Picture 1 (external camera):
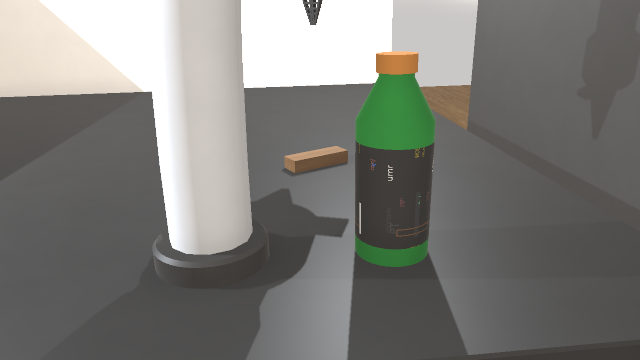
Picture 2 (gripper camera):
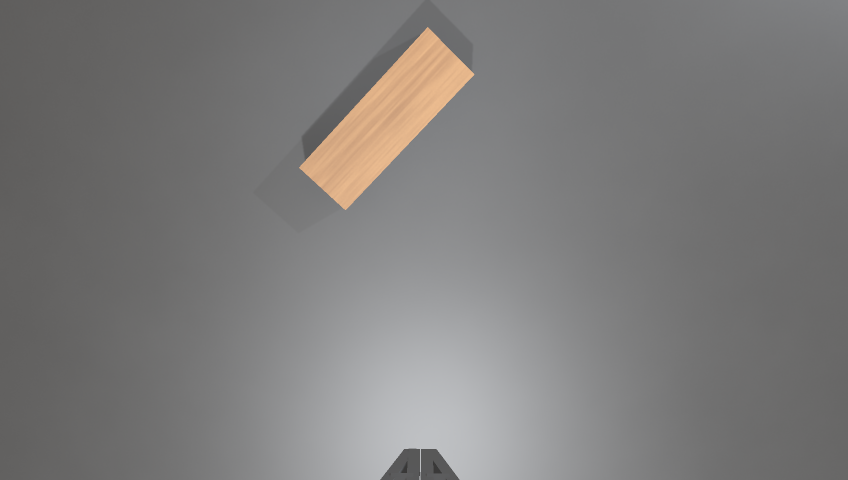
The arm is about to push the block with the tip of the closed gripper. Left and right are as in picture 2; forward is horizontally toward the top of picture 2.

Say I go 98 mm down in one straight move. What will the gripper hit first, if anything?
Nothing
